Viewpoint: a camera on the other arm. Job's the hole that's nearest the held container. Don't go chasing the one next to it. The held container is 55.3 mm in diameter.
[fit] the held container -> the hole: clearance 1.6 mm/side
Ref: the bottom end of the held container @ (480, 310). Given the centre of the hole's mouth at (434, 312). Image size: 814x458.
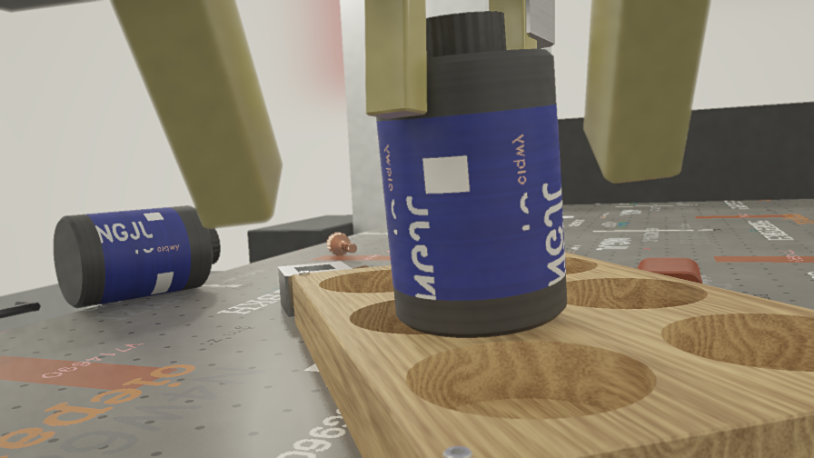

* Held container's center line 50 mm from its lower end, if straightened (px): (474, 156)
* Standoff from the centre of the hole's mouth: 2.6 mm
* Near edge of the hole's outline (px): (432, 334)

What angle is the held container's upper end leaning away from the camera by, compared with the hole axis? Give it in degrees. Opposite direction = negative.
-5

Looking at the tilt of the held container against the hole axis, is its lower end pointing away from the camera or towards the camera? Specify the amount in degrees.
Away, 5°

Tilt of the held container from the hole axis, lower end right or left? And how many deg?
Right, 2°

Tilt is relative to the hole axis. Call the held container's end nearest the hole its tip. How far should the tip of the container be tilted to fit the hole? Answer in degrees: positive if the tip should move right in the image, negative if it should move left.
-2°

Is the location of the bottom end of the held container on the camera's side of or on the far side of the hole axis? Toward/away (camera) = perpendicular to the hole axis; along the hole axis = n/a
Camera's side

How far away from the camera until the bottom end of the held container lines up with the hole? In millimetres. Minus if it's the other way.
10.7
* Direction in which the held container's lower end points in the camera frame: [0.09, 0.98, 0.18]
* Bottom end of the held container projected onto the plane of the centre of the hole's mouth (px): (481, 318)
